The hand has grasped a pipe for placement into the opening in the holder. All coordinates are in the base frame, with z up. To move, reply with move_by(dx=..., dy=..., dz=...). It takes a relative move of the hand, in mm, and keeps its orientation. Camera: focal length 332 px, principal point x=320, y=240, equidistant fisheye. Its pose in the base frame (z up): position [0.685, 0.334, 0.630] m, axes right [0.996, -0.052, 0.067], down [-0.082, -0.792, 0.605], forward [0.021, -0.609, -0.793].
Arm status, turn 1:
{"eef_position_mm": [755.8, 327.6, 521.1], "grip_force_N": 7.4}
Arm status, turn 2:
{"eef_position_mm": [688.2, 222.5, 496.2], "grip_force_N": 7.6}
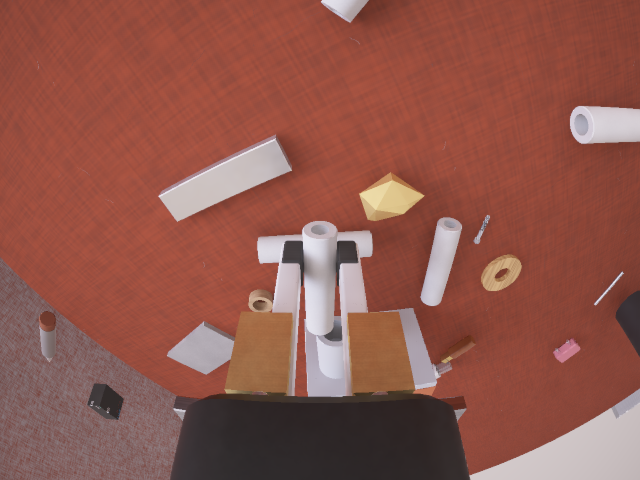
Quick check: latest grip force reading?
7.6 N
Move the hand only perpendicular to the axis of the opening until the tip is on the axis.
move_by(dx=9.6, dy=0.0, dz=1.4)
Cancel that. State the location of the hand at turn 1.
[755.8, 327.6, 521.1]
